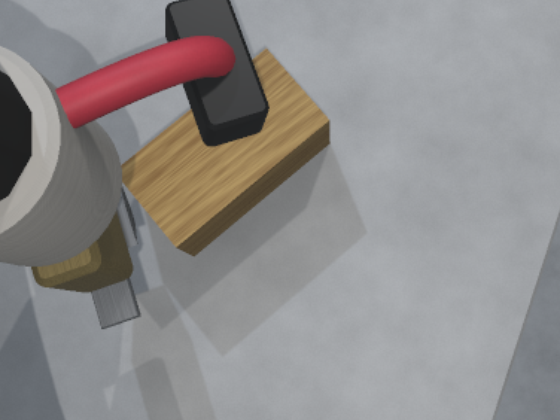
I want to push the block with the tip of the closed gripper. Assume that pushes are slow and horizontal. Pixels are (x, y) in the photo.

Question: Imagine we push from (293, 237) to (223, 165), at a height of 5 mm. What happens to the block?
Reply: It slides, and turns clockwise by about 20° (seen from above).
